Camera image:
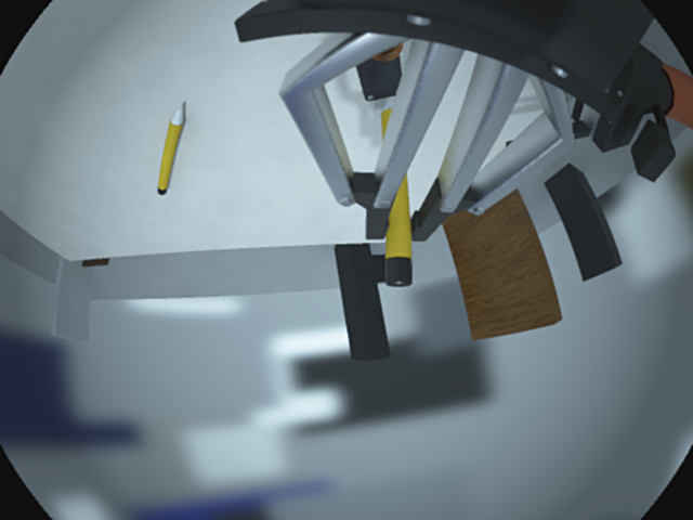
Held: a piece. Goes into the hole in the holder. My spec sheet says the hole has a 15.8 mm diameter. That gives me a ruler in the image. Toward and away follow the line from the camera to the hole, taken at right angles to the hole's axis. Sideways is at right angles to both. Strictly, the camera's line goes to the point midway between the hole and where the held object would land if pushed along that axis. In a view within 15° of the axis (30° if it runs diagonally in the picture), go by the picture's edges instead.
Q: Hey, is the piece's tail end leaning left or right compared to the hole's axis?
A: Left
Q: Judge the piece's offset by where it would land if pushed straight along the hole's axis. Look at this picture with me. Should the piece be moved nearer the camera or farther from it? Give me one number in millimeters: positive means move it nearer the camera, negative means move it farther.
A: +41.7 mm
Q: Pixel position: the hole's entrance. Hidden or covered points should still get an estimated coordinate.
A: (385,46)
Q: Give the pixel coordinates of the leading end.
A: (388,98)
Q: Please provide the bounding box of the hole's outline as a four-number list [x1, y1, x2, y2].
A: [373, 36, 396, 55]
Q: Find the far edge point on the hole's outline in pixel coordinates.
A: (390,54)
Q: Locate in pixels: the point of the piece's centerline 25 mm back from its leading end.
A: (391,119)
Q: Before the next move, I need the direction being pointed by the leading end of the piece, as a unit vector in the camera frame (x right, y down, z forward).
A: [0.04, -0.97, 0.23]
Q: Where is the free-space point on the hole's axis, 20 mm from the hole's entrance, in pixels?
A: (393,57)
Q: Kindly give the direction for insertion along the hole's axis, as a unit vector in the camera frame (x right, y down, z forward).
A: [-0.15, -0.93, 0.33]
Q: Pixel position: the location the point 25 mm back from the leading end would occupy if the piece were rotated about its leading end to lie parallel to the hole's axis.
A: (398,116)
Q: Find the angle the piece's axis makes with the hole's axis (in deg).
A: 13°
